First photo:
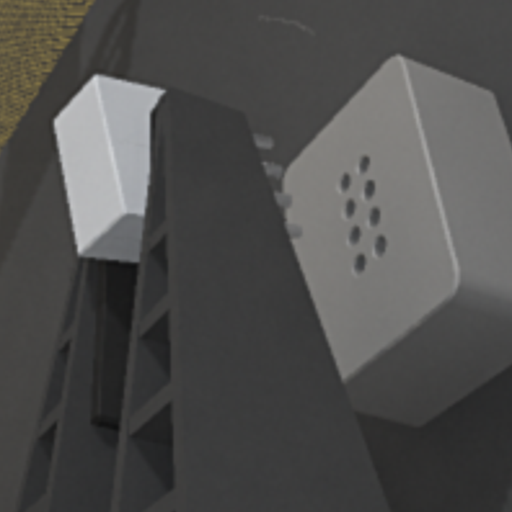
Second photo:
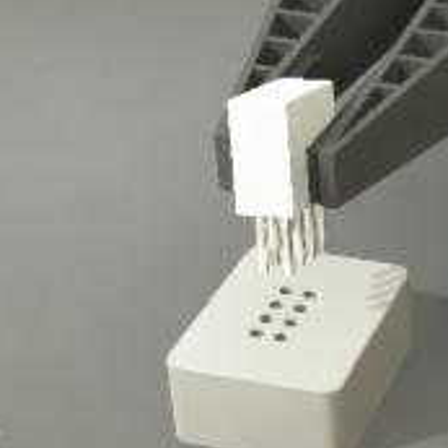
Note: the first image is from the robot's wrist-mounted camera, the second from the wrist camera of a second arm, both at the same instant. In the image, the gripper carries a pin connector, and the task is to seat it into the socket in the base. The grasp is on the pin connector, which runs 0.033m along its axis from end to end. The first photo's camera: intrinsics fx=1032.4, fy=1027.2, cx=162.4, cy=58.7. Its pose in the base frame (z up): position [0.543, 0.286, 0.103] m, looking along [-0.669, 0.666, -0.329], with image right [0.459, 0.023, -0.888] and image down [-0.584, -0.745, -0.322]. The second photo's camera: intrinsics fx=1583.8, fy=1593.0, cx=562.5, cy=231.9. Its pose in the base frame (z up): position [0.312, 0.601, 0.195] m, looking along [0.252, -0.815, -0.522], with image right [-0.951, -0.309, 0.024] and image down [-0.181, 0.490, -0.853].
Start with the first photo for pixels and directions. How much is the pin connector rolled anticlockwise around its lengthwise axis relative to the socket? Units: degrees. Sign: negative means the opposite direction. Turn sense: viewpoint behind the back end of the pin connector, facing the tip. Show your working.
Across its tip, its midline runs from [257, 148] to [288, 244]
Matched to the socket, that would run from [256, 149] to [289, 243]
So it's rolled about 2° clockwise
Answer: -2
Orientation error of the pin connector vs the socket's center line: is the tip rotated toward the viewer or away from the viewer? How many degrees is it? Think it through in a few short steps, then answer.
If it were straight, the pin connector would be seen about 63° from end-on
It's seen about 48° from end-on
Its back end leans 63 - 48 = 15° toward the viewer, so its tip points away from the viewer
Answer: 15° away
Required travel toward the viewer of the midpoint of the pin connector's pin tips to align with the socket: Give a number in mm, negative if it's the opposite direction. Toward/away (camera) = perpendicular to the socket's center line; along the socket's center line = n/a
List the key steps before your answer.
The first photo: tip at [272, 195], socket at [360, 213]
The second photo: tip at [293, 261], socket at [284, 312]
Let g be the gap along the axis, d the offset away from the first photo's camera, and s the offset downward in the first photo
s ≈ 1.4 mm
In the first photo it looks 13.0 mm out along the axis: 0.85 g + 0.53 d = 13.0
In the second photo it looks 9.6 mm out along the axis: 0.83 g - 0.52 d + 0.2 s = 9.6
Solving: g = 13.3 mm, d = 3.3 mm
Answer: +3.3
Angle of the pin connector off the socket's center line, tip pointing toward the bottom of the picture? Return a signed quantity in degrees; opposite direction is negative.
-6
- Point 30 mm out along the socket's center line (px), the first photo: [184, 155]
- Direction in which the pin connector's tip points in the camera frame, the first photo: [0.80, 0.20, 0.56]
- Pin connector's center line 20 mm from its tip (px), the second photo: [286, 158]
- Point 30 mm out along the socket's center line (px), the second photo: [273, 178]
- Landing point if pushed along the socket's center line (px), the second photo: [298, 318]
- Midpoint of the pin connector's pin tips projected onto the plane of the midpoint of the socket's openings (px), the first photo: [346, 219]
